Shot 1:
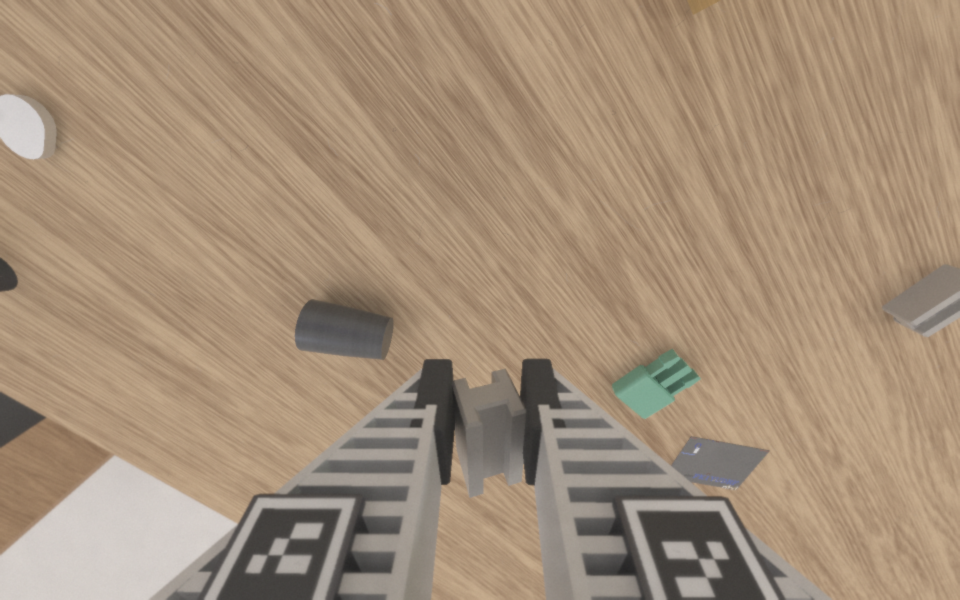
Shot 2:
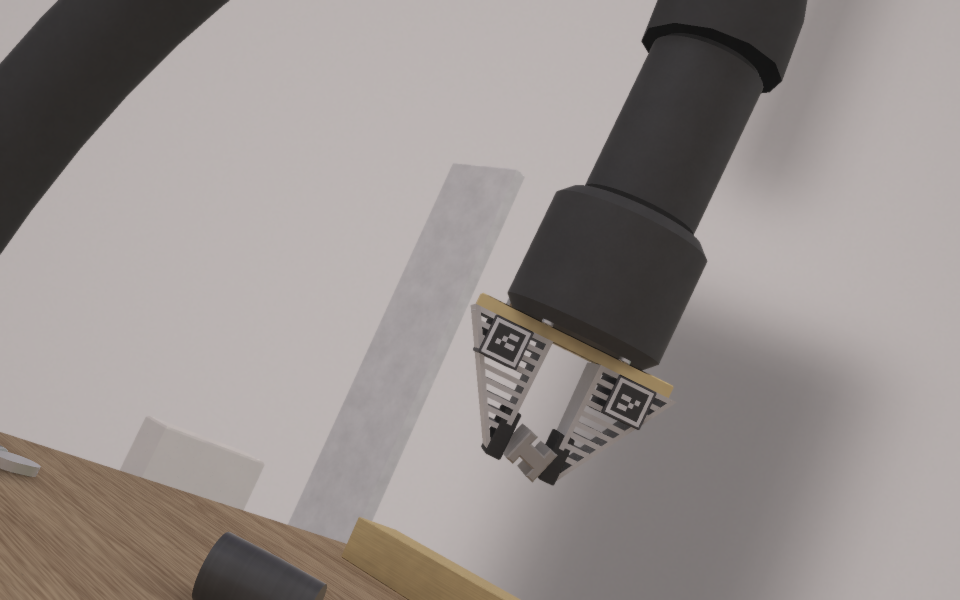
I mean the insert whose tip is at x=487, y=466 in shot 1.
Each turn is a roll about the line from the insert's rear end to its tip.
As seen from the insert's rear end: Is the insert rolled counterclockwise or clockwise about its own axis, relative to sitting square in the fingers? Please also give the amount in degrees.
18° counterclockwise

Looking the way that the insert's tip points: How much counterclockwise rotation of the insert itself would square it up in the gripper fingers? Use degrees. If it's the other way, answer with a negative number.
-18

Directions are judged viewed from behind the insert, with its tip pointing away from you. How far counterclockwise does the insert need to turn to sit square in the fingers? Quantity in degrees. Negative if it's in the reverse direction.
-18

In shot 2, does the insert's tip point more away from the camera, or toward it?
Toward
